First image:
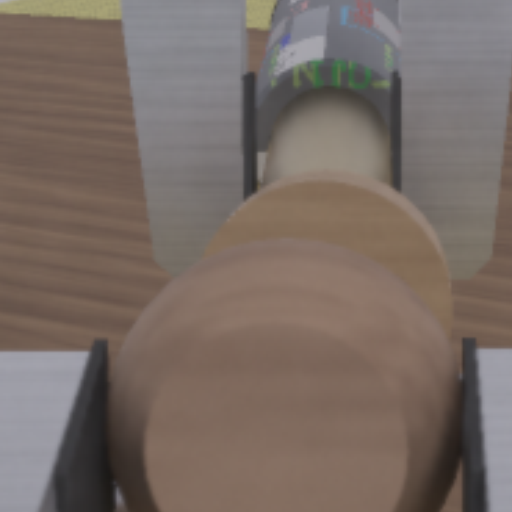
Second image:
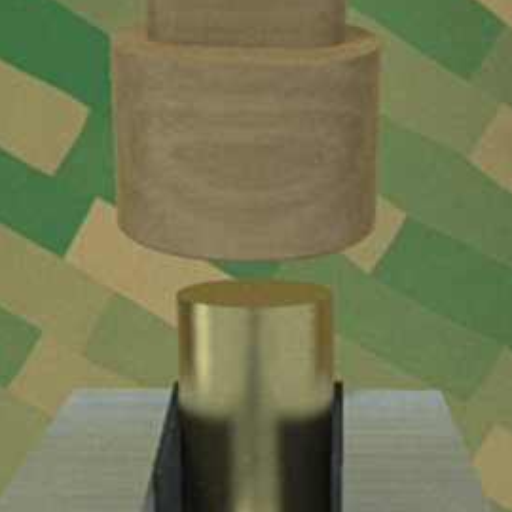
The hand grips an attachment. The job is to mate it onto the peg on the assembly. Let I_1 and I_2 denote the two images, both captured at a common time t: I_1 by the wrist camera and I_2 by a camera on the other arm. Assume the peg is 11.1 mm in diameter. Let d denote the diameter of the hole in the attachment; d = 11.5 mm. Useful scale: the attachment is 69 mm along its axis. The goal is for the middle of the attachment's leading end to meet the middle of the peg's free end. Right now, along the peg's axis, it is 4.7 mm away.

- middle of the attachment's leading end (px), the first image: (328, 291)
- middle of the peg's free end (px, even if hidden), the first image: (321, 256)
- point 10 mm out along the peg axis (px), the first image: (318, 290)
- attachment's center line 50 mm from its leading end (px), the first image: (296, 391)
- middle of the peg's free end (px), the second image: (255, 292)
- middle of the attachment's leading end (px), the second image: (247, 223)
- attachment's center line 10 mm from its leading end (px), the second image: (246, 81)
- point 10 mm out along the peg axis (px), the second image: (253, 149)
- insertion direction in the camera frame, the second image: [-0.01, 0.95, 0.30]
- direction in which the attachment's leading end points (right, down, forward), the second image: [-0.02, 0.90, 0.43]
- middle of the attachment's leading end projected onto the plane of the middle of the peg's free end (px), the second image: (247, 288)
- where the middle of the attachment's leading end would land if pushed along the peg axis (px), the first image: (329, 276)
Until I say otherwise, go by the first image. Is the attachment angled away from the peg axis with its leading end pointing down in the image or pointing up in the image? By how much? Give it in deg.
down, 8°
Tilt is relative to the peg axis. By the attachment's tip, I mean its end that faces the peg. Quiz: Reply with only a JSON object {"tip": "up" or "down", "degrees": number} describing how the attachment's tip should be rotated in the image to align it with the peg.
{"tip": "up", "degrees": 8}
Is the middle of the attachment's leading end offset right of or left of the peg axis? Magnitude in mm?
right, 0.6 mm
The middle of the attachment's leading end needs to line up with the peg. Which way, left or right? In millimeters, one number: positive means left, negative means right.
+0.6
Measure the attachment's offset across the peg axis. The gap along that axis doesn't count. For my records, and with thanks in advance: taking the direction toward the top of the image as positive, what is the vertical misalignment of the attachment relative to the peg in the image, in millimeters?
-1.5 mm
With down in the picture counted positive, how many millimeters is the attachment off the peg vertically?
1.5 mm
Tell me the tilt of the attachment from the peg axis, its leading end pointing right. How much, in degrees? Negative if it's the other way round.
+1
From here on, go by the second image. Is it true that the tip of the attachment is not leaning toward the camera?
Yes
